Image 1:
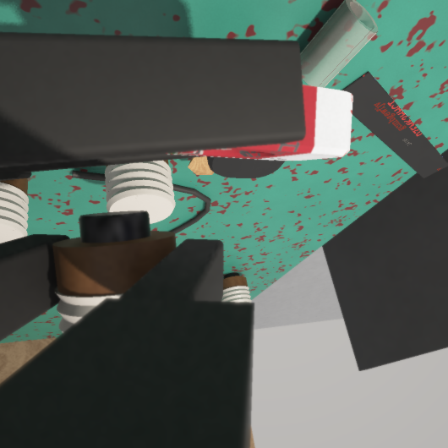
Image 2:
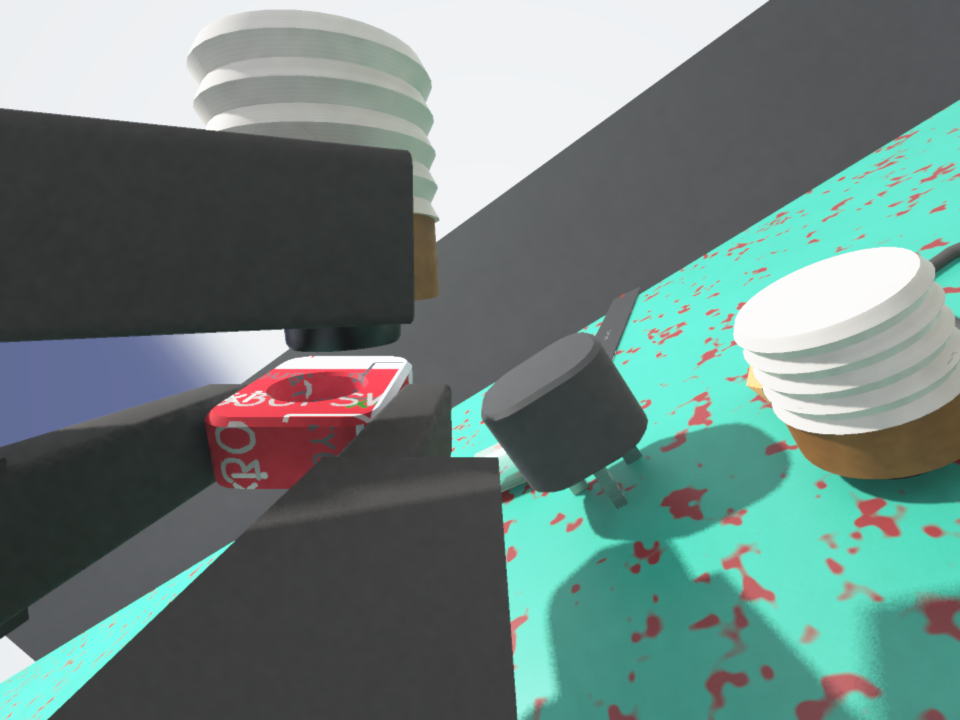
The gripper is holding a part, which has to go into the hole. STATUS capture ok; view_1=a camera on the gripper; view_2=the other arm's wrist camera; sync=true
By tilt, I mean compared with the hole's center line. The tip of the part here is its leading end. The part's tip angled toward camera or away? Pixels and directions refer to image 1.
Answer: away

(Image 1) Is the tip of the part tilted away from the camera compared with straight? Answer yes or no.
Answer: yes

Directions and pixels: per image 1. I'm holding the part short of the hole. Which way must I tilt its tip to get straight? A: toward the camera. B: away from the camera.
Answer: A

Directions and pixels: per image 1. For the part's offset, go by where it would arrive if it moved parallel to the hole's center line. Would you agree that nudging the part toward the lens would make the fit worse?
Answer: No

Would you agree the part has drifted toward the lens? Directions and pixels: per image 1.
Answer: No

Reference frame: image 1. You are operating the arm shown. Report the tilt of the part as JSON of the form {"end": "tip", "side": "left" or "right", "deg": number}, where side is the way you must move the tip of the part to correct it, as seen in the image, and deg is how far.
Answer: {"end": "tip", "side": "right", "deg": 5}

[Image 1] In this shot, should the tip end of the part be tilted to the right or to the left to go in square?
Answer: It should be tilted to the right.

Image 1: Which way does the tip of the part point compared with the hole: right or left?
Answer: Left

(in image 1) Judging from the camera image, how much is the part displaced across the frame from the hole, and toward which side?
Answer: 33.1 mm toward the left

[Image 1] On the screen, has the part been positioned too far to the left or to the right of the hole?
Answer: It has been positioned too far to the left.
